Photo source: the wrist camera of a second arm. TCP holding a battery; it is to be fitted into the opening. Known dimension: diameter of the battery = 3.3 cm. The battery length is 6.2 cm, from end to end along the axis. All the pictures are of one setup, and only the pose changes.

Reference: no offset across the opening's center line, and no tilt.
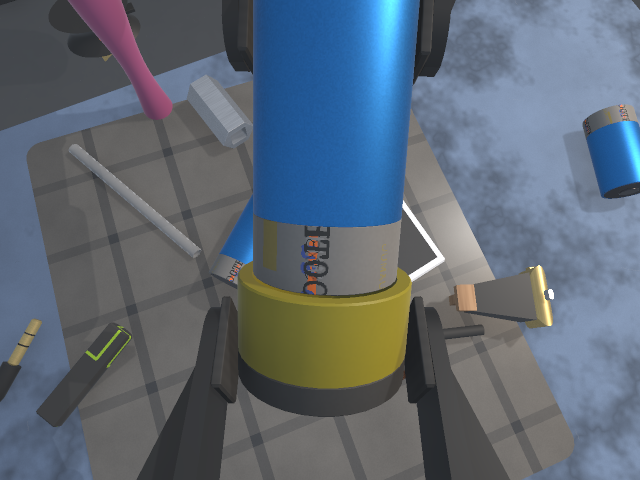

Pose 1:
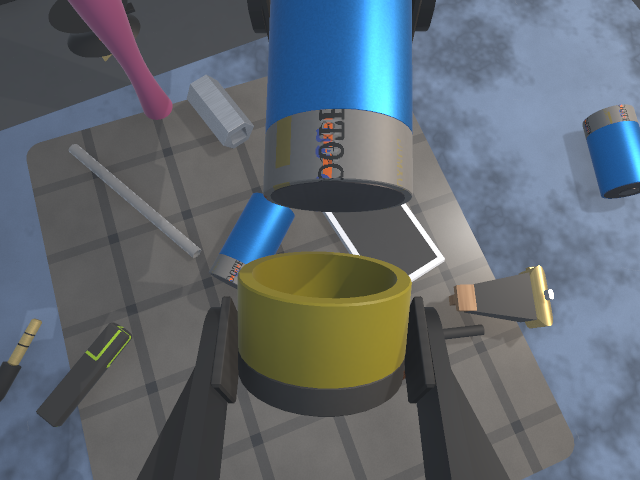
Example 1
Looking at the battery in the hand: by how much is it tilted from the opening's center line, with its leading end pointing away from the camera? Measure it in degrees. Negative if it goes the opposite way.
-19.4
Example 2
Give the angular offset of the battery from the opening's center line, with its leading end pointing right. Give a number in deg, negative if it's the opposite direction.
1.5

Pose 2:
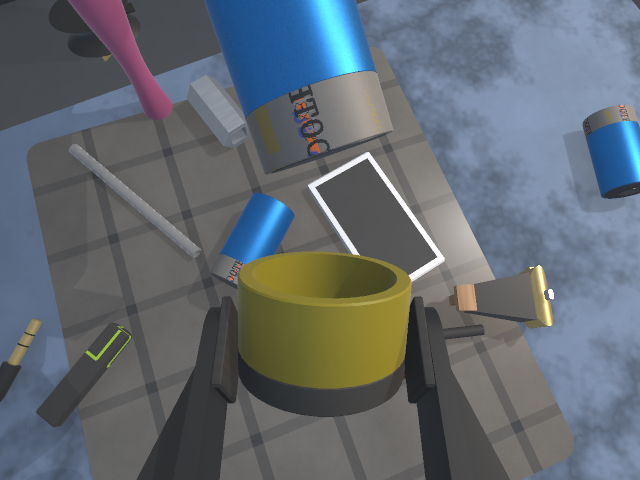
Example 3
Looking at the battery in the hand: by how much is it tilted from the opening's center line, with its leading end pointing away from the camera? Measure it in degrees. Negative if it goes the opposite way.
-2.3
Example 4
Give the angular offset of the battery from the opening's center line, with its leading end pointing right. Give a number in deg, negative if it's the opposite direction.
20.6

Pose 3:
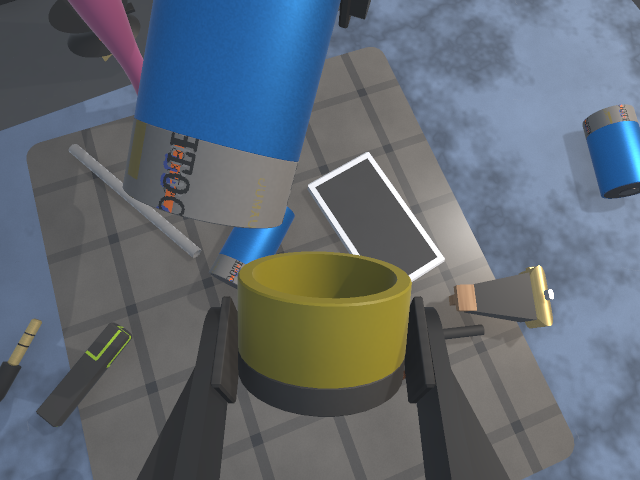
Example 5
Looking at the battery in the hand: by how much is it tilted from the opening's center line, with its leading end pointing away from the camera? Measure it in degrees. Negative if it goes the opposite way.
2.3
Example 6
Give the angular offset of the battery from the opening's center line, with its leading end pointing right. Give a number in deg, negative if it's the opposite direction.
-13.2

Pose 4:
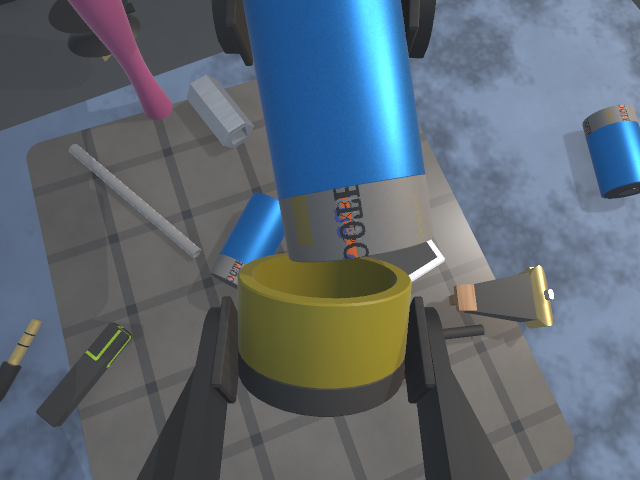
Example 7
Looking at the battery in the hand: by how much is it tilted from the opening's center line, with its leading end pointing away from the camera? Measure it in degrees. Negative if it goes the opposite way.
-6.0
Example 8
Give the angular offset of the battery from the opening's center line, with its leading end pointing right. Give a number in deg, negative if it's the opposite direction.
12.3

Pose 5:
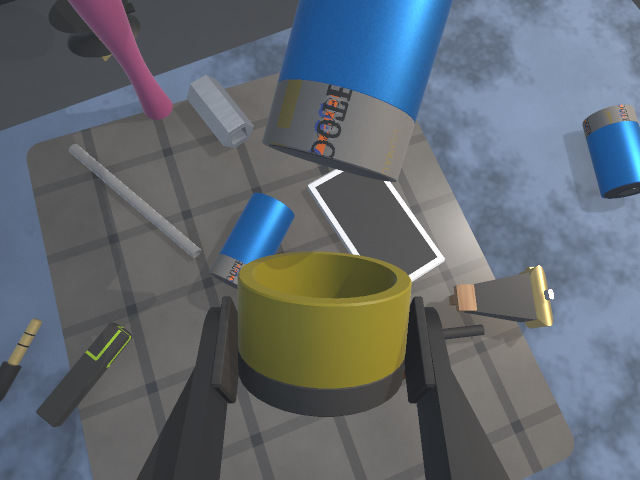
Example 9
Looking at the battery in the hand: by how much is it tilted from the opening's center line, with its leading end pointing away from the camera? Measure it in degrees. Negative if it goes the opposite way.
-5.4
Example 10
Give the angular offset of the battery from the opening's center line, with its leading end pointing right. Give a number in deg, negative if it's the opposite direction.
-13.7

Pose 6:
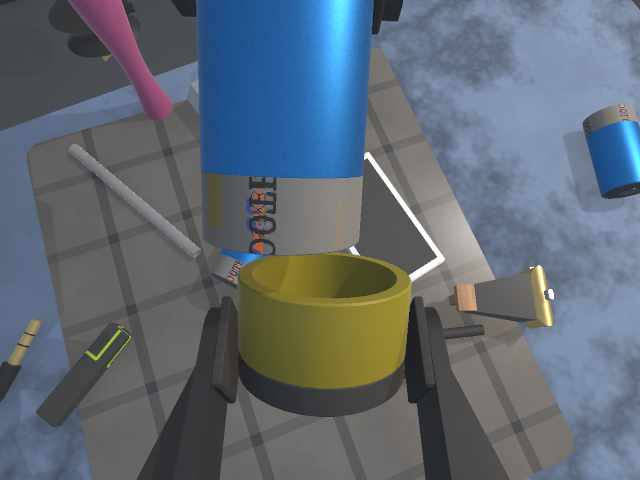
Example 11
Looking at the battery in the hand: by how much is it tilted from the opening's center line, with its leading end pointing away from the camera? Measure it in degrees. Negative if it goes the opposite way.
0.0
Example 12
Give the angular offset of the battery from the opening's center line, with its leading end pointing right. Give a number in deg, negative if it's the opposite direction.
0.0

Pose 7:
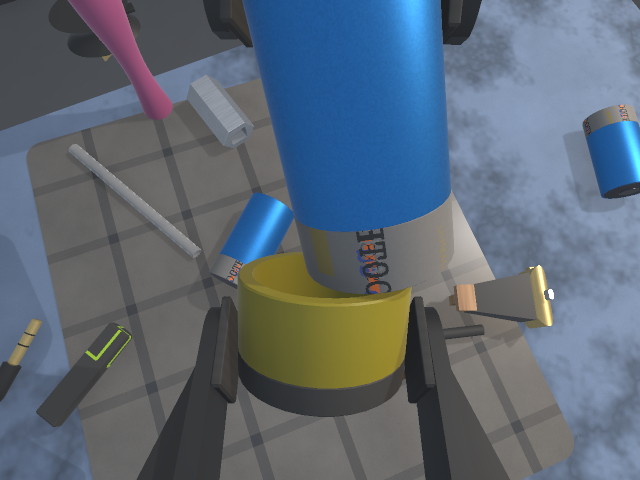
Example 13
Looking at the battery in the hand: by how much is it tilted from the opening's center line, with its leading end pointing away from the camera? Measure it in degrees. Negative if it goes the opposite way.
14.5
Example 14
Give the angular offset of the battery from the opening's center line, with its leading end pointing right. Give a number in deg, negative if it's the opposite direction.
11.9
